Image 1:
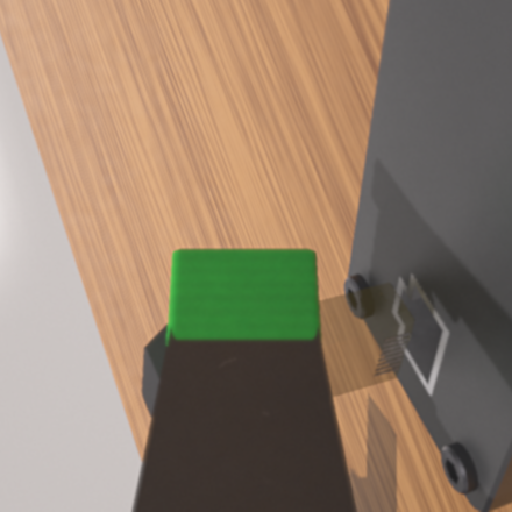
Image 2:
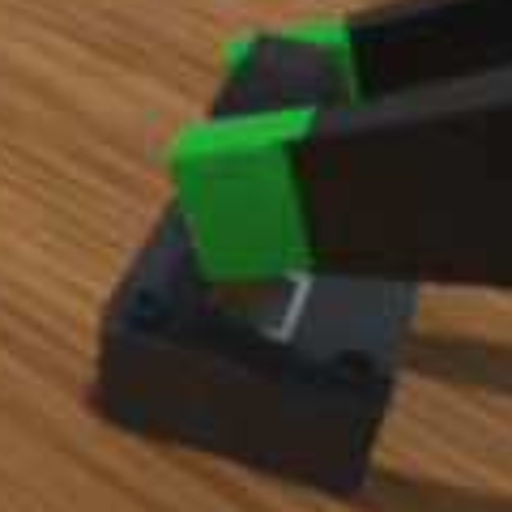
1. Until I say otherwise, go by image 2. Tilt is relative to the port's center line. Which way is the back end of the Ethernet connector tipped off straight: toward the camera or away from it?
The back end is tipped away from the camera.
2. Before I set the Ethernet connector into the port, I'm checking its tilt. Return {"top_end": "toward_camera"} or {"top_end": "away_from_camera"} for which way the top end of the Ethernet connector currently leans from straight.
{"top_end": "away_from_camera"}
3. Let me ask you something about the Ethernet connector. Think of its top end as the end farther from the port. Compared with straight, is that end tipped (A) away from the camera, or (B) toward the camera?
A
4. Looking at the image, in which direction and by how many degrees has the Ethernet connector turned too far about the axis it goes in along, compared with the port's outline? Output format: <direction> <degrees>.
counterclockwise 3
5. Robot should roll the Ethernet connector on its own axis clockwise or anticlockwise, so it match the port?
clockwise
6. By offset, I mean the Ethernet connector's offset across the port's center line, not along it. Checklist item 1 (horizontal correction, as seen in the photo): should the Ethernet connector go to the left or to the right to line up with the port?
Right
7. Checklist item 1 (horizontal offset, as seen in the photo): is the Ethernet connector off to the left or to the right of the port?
Left
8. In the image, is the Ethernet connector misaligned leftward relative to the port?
Yes
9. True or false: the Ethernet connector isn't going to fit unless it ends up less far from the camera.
False
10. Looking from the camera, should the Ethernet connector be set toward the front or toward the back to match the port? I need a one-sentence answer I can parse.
It should be set toward the back.
